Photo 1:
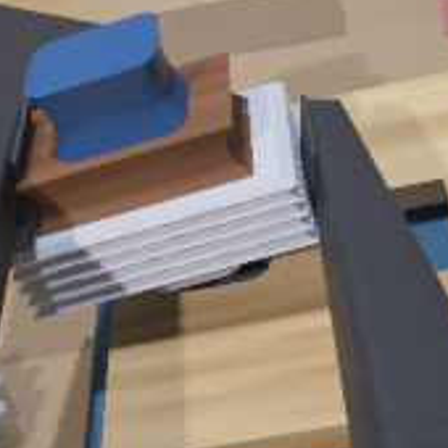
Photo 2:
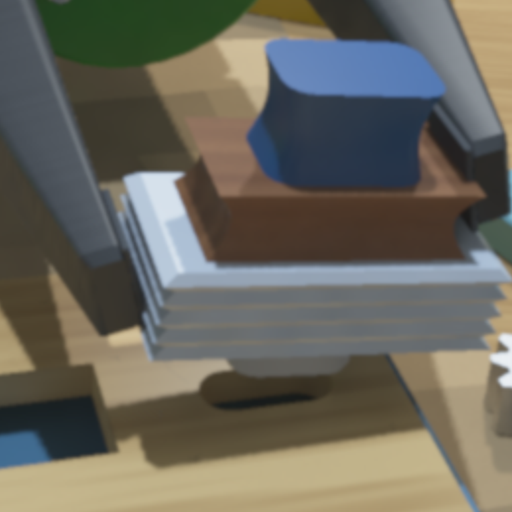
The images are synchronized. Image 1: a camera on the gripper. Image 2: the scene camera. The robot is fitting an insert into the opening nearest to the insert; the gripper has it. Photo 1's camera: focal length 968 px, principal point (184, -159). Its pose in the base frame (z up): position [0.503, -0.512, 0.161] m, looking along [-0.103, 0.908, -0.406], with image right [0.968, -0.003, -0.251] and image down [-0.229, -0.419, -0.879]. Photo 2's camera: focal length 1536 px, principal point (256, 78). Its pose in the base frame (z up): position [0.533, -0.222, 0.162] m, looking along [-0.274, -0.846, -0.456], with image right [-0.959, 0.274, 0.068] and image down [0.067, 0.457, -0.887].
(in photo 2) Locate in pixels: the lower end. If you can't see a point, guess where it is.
(285, 357)

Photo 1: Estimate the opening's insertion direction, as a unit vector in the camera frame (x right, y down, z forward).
[0.25, 0.88, 0.41]

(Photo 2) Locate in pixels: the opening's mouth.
(266, 385)

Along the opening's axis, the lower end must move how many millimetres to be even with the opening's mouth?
3 mm

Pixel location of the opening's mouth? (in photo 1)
(217, 264)

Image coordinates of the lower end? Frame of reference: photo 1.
(196, 265)

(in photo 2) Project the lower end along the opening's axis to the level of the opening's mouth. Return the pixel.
(283, 374)

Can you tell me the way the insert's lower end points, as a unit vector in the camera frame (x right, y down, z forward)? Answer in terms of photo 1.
[0.35, 0.86, 0.36]

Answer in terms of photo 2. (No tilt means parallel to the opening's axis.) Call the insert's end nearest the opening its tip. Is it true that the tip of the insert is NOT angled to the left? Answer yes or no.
no

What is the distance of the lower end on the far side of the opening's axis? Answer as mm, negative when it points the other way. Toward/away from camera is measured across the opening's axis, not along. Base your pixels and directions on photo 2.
3

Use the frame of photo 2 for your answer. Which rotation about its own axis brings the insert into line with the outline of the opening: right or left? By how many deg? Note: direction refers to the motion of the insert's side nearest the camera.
0.0 degrees

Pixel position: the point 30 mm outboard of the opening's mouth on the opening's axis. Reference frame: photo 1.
(175, 137)

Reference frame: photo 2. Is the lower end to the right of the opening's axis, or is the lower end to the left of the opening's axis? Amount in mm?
Right, 2 mm

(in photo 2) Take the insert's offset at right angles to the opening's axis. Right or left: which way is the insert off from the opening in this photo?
It's off to the right.

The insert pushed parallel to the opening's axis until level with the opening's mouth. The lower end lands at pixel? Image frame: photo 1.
(200, 277)

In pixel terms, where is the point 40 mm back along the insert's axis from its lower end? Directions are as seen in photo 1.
(109, 89)
